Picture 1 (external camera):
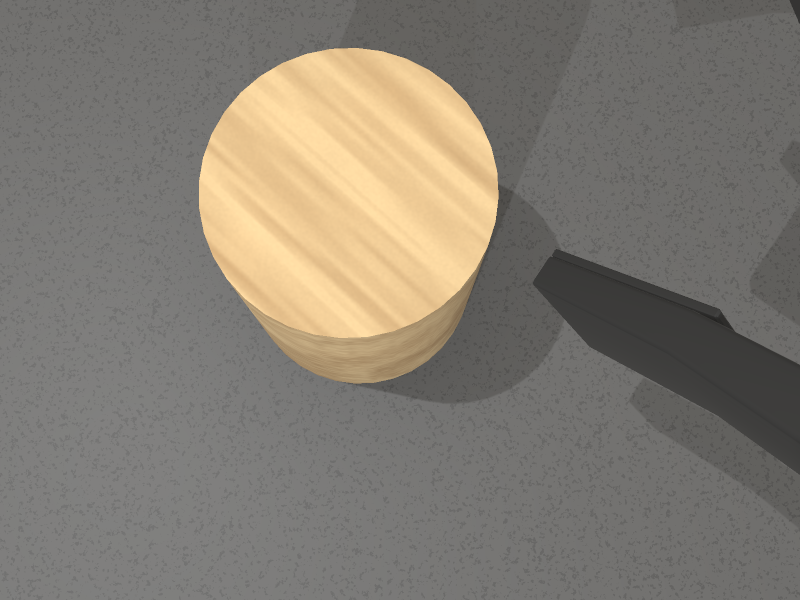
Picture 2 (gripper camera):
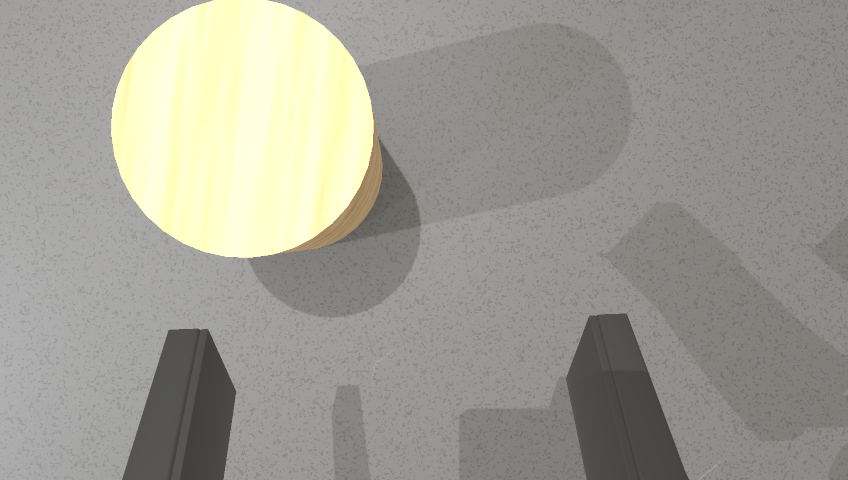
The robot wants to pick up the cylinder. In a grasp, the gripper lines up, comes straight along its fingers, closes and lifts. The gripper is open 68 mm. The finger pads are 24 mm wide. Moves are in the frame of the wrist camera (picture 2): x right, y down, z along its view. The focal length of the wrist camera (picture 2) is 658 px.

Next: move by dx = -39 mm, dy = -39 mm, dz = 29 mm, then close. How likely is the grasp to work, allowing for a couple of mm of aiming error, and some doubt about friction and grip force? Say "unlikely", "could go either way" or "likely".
could go either way

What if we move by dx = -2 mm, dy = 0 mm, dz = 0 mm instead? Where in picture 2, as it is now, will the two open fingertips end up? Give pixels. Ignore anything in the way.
(215, 361) and (568, 348)
